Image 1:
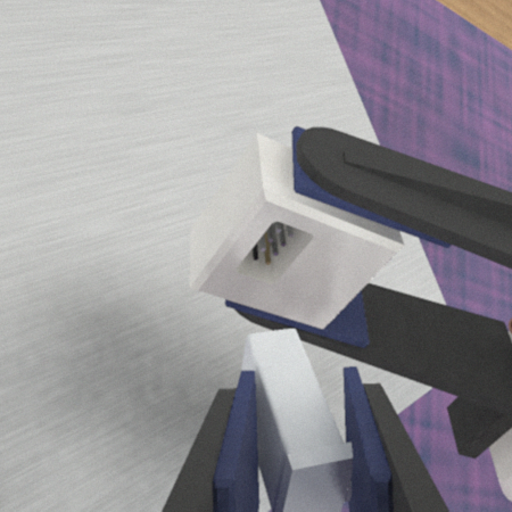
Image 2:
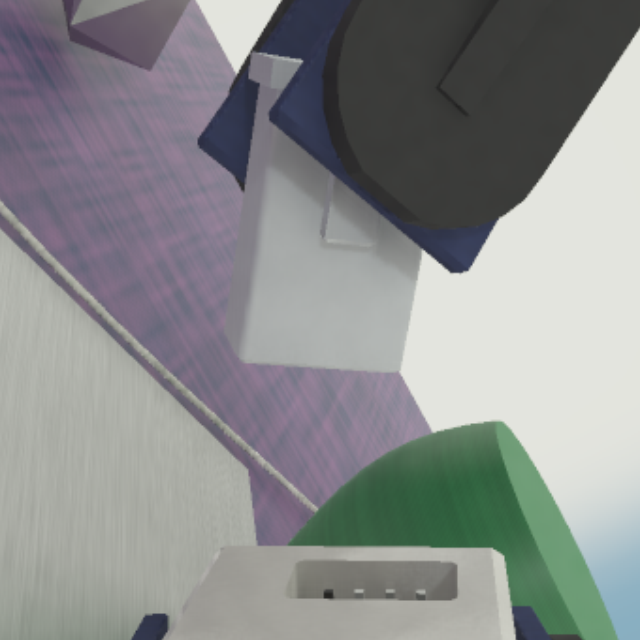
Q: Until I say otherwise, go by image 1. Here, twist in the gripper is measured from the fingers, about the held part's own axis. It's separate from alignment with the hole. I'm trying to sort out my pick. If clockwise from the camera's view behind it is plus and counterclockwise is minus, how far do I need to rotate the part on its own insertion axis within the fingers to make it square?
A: -10°

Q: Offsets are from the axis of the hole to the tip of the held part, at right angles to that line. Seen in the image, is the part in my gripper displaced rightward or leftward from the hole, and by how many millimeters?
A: Leftward, 3 mm

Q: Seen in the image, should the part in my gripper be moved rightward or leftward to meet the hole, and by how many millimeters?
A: Rightward, 3 mm

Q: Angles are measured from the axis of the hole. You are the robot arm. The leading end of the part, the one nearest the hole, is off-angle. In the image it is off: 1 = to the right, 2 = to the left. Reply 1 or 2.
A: 2

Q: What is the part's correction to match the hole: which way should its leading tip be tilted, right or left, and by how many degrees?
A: Right, 12 degrees

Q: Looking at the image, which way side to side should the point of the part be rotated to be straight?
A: Right

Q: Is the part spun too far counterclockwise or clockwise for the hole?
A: Counterclockwise

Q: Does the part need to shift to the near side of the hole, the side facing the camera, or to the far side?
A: near

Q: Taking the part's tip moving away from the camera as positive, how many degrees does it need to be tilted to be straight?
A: -6°

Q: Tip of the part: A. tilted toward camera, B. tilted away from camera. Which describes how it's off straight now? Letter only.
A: B

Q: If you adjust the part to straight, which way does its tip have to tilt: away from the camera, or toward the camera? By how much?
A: Toward the camera, 6 degrees
